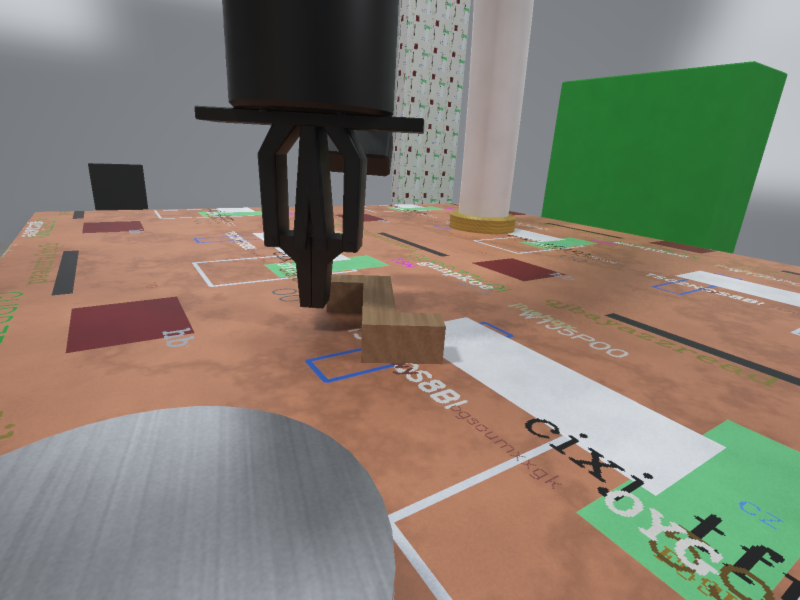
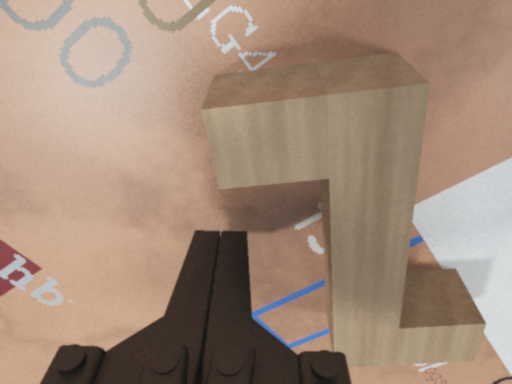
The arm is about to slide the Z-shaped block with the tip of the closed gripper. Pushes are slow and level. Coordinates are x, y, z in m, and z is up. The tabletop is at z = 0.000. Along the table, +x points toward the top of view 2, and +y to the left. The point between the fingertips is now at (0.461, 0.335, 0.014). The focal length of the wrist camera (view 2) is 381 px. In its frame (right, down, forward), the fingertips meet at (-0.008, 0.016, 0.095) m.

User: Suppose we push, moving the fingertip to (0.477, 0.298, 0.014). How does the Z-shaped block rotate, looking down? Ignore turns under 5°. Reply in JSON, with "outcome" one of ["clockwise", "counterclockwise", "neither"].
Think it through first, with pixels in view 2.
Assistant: The push goes from (222, 255) to (384, 206).
In view 2, it goes mostly right.
The center of mass is at (360, 236). Projected to the push's height, it's at (364, 248).
The push's line passes above the center of mass.
Pushing right, above the center of mass, turns it clockwise.
Answer: {"outcome": "clockwise"}
